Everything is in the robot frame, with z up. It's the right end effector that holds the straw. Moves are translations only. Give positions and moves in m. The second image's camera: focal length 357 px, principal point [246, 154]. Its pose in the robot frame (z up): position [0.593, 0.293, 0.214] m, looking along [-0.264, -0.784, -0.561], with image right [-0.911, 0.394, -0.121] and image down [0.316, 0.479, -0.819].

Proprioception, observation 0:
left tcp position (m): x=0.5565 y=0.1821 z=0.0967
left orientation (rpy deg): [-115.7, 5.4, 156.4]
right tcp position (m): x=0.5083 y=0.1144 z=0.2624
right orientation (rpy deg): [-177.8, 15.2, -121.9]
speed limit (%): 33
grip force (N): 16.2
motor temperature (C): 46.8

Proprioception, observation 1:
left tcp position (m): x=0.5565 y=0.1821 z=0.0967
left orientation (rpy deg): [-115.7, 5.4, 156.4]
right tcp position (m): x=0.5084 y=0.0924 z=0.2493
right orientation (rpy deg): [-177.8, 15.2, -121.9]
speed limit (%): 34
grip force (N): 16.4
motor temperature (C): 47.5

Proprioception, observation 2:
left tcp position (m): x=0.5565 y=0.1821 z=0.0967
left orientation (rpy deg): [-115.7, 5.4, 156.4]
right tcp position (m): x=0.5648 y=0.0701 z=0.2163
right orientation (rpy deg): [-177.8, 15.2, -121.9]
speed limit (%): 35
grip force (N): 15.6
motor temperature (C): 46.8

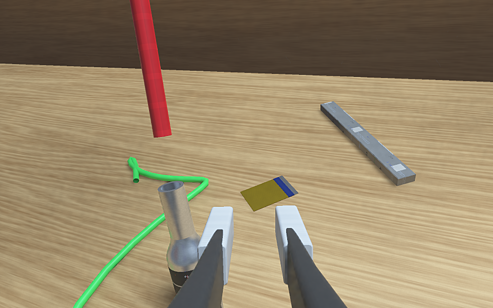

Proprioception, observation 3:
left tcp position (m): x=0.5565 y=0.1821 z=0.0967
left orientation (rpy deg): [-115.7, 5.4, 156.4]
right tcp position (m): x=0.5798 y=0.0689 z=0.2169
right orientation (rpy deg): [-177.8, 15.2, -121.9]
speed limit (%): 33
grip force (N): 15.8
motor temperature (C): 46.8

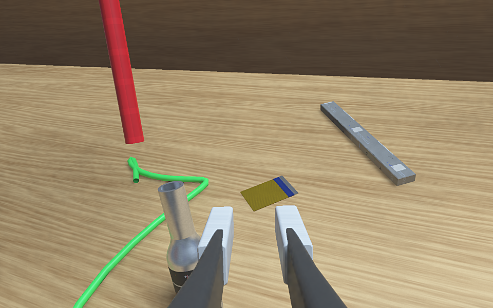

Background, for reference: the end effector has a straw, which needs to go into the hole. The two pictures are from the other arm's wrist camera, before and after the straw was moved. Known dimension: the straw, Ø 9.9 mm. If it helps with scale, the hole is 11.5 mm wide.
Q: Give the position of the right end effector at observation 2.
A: x=0.5648 y=0.0701 z=0.2163
